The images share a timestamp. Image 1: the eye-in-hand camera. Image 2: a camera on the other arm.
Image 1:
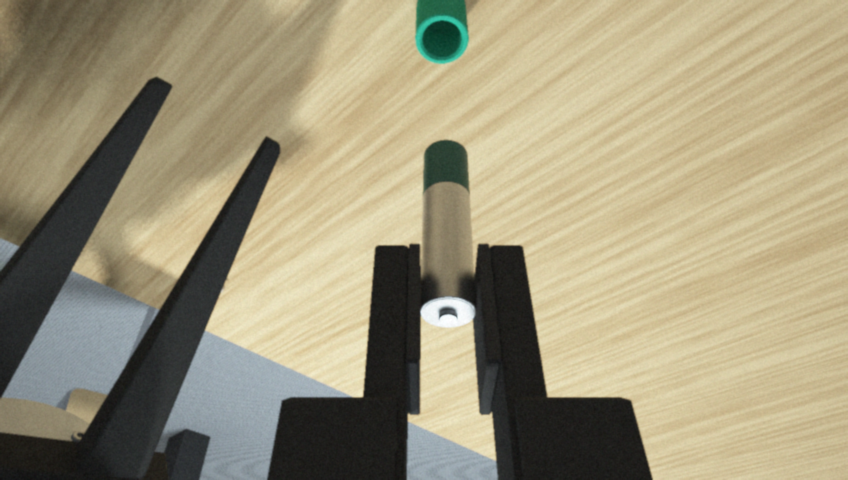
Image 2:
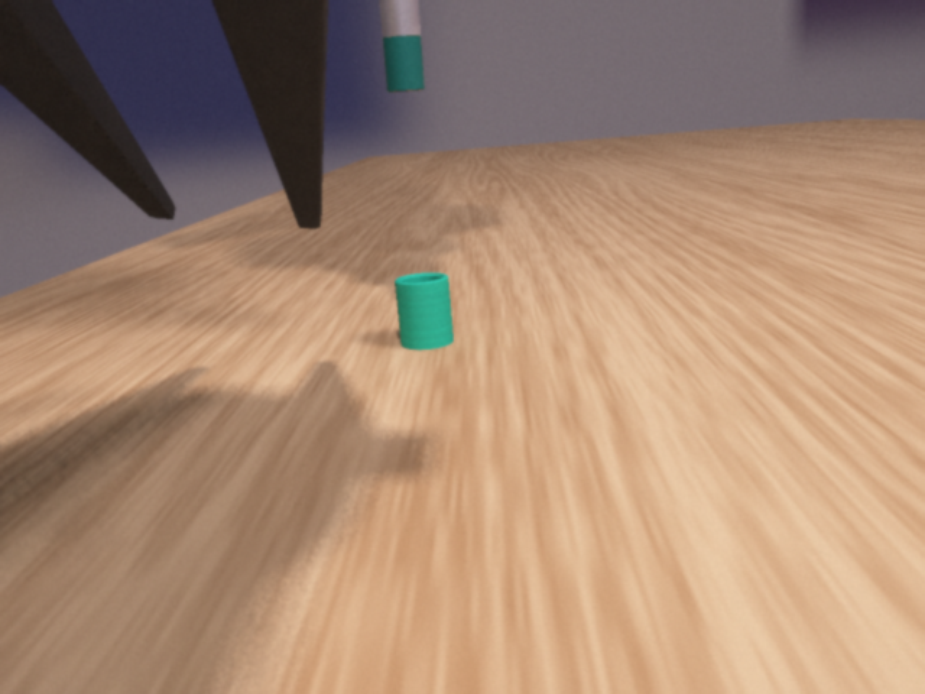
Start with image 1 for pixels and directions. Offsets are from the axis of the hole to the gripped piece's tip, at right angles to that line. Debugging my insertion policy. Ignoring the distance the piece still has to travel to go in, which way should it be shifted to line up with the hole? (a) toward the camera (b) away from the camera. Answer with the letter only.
a

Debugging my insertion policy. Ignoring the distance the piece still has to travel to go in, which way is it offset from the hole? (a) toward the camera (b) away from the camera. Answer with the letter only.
b

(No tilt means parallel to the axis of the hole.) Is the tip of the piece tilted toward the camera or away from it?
toward
